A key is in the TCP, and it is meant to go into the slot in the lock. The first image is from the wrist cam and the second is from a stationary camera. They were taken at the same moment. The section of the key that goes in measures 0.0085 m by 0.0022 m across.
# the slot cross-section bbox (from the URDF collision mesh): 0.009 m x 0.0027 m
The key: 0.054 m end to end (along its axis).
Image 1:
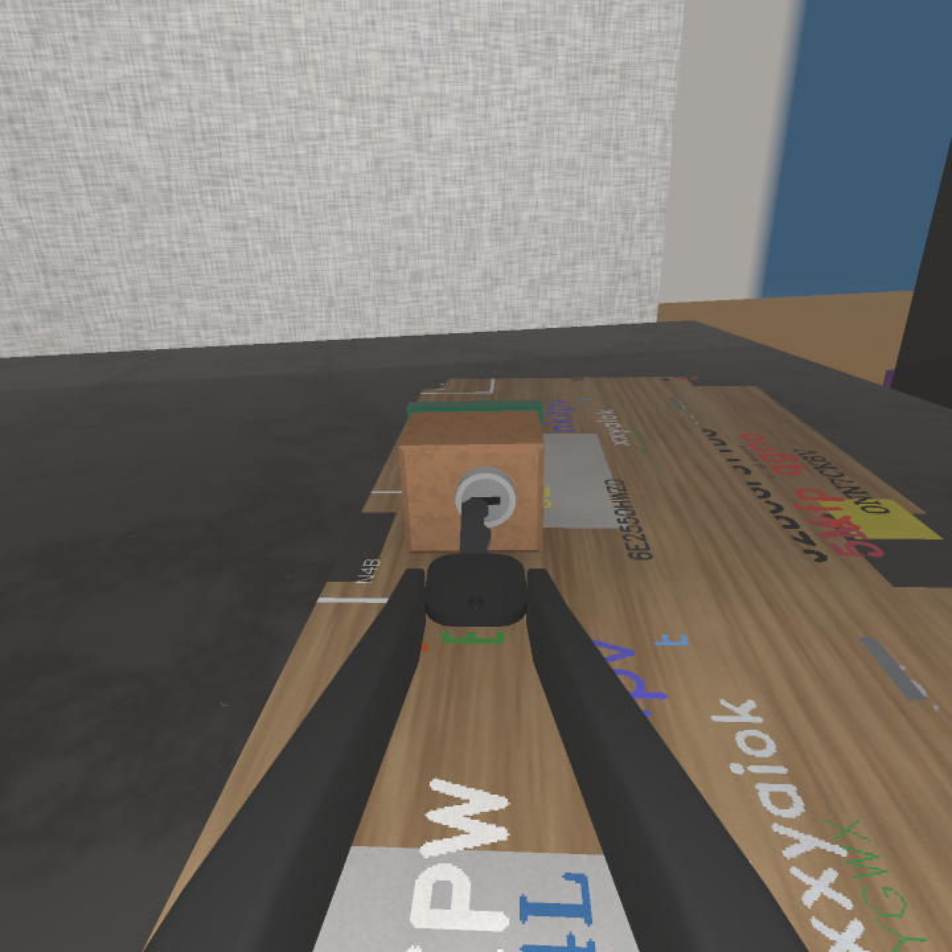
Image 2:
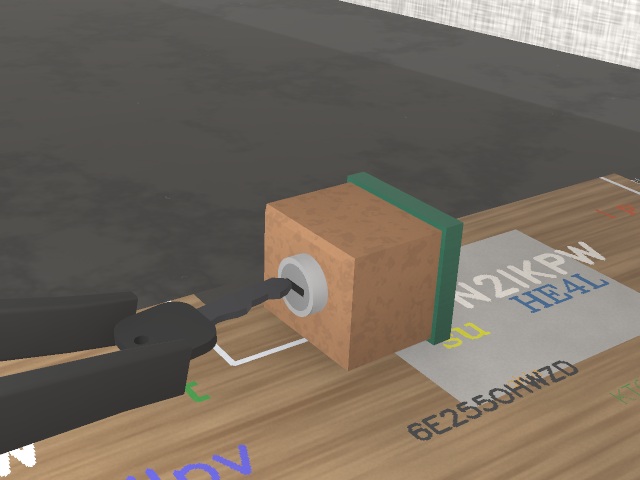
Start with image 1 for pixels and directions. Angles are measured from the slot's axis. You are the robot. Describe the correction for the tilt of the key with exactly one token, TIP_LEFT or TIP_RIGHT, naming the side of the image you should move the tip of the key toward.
TIP_RIGHT

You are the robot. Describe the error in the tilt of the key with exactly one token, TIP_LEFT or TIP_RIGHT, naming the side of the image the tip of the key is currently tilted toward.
TIP_LEFT

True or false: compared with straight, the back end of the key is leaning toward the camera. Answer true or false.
false

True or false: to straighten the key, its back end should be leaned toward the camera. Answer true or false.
true

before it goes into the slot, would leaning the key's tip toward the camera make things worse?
yes

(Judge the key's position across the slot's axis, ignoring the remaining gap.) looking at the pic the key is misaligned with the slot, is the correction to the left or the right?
to the right
